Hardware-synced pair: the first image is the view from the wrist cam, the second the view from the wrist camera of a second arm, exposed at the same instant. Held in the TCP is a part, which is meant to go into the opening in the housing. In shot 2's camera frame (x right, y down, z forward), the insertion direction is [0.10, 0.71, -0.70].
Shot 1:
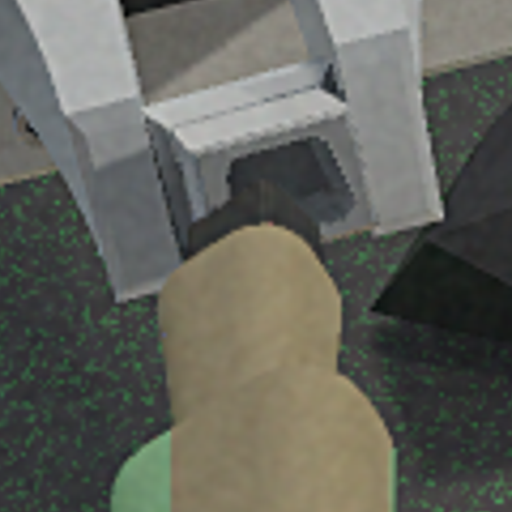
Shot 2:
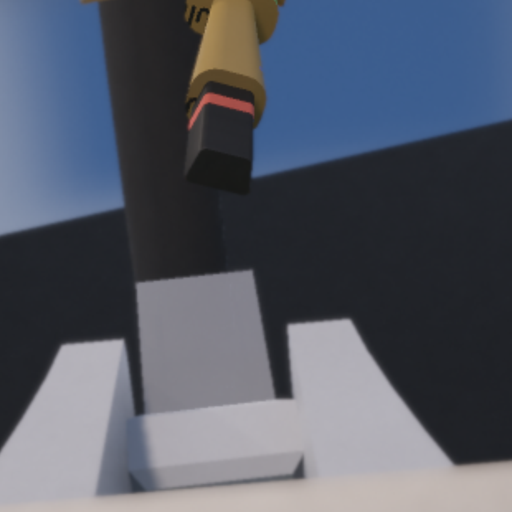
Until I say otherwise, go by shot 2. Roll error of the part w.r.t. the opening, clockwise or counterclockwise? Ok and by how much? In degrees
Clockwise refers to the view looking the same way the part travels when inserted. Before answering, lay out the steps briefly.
Across its leading end, its midline runs from [188, 163] to [253, 179]
Matched to the opening, that would run from [187, 172] to [255, 170]
So it's rolled about 19° counterclockwise
Answer: Counterclockwise, 19°
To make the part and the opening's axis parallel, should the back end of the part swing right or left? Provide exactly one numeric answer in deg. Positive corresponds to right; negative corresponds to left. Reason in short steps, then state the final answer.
Leading end at [221, 171]
30 mm back along its center line: [229, 50]
If it were straight, that would be at [197, 27]
The difference has a component of 28.6 px right
At about 7.6 px/mm, that's 28.6 / 7.6 = 3.8 mm
Its back end leans asin(3.8 / 30) = 7° that way, so its leading end points left
Answer: -7
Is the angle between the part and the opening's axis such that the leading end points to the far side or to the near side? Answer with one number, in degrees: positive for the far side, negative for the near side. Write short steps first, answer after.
Leading end at [221, 171]
30 mm back along its center line: [229, 50]
If it were straight, that would be at [197, 27]
The difference has a component of 25.2 px to the far side
At about 6.63 px/mm, that's 25.2 / 6.63 = 3.8 mm
Its back end leans asin(3.8 / 30) = 7° that way, so its leading end points to the near side
Answer: -7
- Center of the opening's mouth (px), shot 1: [285, 189]
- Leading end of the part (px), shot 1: [248, 234]
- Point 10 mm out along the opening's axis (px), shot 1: [303, 206]
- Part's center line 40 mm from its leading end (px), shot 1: [252, 472]
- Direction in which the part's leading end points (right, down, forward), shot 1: [-0.01, -0.38, 0.92]
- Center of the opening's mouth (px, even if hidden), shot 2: [197, 304]
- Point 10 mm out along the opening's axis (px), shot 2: [188, 235]
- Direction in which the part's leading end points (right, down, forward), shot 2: [-0.04, 0.63, -0.78]
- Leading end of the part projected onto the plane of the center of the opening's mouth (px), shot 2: [241, 294]
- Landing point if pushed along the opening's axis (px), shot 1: [219, 198]
